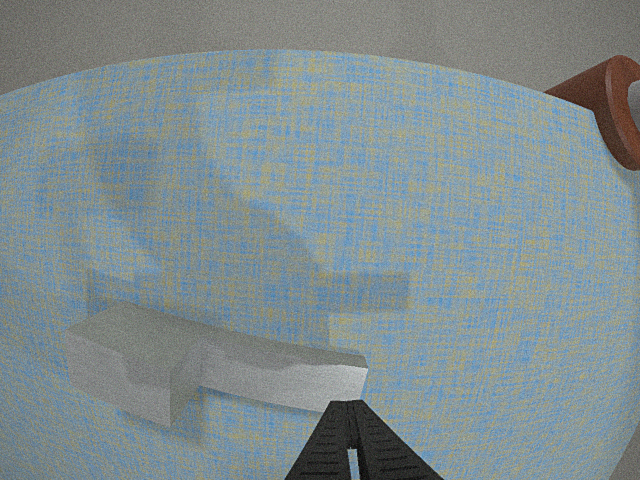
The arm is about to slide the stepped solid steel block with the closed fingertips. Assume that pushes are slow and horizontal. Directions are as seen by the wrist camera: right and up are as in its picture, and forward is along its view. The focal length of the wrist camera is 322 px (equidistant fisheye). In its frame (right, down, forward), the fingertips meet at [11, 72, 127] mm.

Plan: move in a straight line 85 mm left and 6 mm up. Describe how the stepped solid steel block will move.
It slides along with almost no turn.

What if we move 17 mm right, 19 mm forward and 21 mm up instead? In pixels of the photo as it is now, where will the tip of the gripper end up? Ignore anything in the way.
[380, 346]

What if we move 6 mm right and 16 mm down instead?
[357, 433]

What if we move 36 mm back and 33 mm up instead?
[358, 369]

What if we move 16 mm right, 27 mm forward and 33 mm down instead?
[369, 430]

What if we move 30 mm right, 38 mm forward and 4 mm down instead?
[394, 377]
